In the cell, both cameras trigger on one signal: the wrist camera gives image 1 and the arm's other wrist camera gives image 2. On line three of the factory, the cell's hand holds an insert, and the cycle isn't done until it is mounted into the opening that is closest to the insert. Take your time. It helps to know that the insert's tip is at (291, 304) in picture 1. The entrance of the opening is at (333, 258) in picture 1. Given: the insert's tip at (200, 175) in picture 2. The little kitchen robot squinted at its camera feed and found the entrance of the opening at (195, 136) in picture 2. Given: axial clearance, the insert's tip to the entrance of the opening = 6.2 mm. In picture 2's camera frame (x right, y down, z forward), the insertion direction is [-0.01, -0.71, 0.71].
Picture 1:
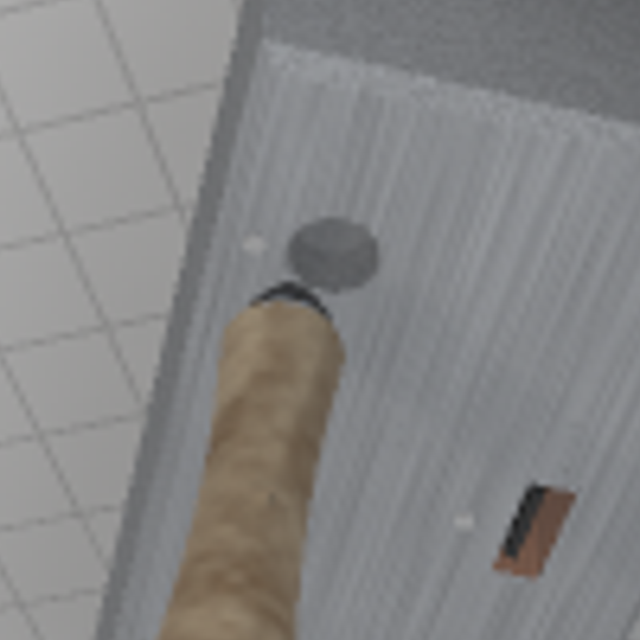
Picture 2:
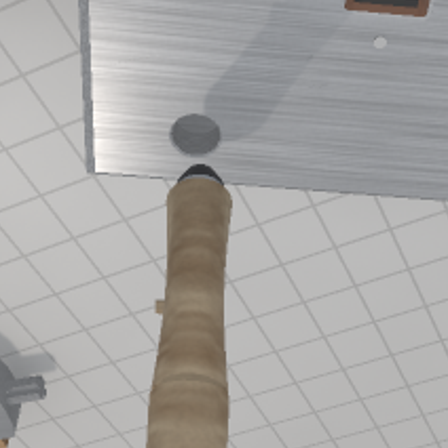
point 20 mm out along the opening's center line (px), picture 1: (328, 403)
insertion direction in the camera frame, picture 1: [0.03, -0.68, 0.73]
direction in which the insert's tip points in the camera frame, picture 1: [0.10, -0.68, 0.72]
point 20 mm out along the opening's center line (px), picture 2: (188, 211)
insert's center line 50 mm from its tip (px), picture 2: (188, 426)
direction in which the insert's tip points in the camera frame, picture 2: [-0.02, -0.76, 0.65]
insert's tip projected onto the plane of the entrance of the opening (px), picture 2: (202, 153)
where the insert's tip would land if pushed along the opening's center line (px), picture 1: (294, 262)
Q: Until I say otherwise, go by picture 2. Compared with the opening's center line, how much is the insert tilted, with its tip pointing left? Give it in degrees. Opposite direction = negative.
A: 1
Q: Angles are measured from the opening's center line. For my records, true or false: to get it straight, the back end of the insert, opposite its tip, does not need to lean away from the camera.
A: True
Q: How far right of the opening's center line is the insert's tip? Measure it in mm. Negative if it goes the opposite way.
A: 1.4
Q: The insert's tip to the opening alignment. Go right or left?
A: left
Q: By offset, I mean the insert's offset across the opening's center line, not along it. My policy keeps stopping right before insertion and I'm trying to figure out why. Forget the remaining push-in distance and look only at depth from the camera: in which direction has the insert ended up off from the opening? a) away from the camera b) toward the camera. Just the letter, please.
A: a
